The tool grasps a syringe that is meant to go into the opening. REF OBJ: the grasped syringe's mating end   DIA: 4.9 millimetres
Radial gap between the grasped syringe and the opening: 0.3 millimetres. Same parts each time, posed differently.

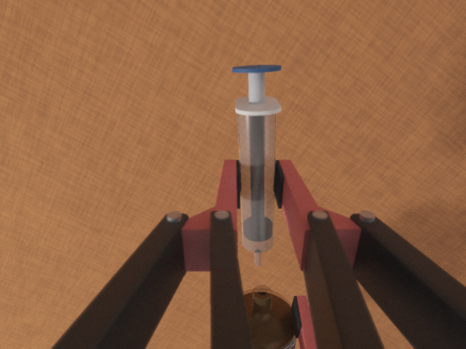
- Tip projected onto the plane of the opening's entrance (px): (257, 299)
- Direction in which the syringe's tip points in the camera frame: [0.04, 0.91, 0.42]

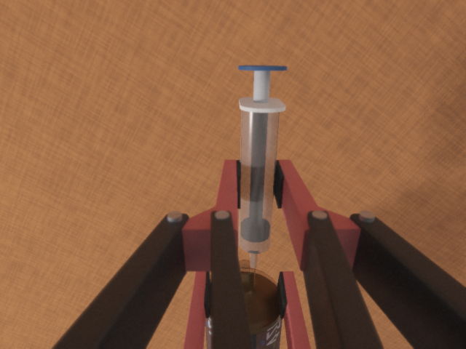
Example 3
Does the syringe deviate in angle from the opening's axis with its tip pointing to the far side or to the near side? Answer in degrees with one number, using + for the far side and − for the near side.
-1
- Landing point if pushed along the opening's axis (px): (253, 266)
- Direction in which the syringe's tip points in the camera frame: [-0.01, 0.92, 0.38]

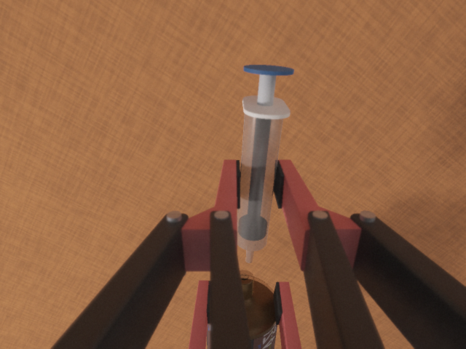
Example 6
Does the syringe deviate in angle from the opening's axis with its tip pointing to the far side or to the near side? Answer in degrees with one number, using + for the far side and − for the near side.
+1
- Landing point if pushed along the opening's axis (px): (247, 280)
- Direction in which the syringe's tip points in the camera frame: [-0.05, 0.89, 0.46]

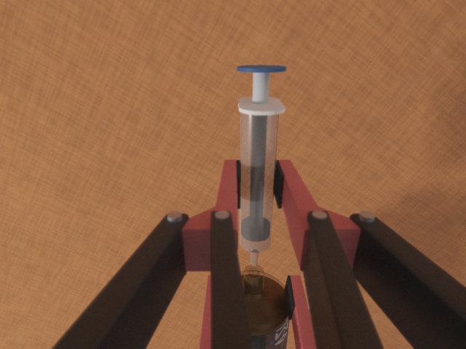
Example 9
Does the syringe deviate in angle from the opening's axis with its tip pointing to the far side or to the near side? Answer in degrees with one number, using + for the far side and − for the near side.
0
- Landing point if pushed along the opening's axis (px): (253, 275)
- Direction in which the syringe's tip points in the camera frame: [0.00, 0.91, 0.42]

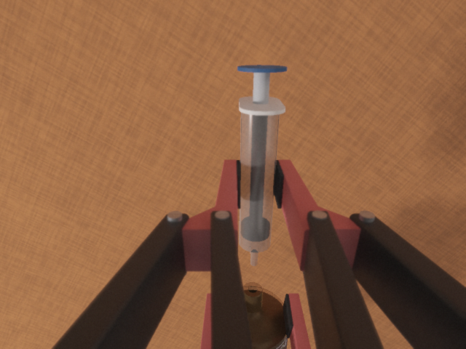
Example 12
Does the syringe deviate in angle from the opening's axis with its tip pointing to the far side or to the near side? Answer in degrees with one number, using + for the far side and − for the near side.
0
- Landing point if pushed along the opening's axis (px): (252, 289)
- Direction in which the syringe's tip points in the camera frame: [0.00, 0.91, 0.42]

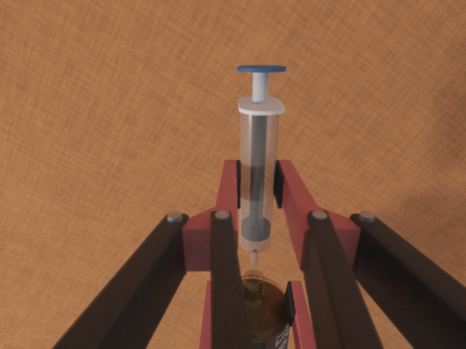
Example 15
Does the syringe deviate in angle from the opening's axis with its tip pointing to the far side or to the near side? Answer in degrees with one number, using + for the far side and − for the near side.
0
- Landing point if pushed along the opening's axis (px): (253, 276)
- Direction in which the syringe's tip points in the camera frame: [0.00, 0.91, 0.42]

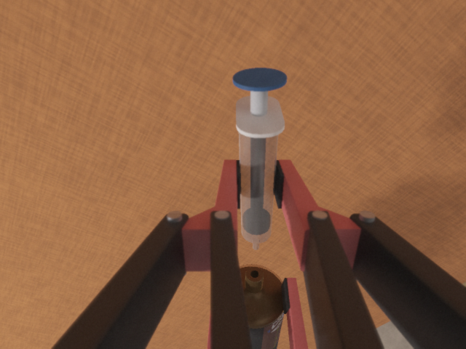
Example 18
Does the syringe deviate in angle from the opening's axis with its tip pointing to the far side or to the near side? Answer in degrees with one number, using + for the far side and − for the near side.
+2
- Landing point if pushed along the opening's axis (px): (254, 272)
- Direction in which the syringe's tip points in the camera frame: [0.04, 0.78, 0.63]

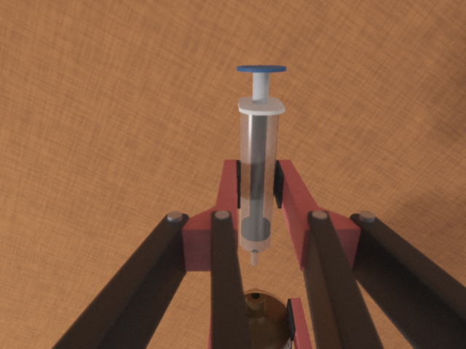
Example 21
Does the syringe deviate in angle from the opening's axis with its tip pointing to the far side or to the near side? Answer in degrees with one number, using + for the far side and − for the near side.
-2
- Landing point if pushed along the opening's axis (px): (255, 297)
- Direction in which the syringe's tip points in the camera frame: [0.00, 0.91, 0.42]
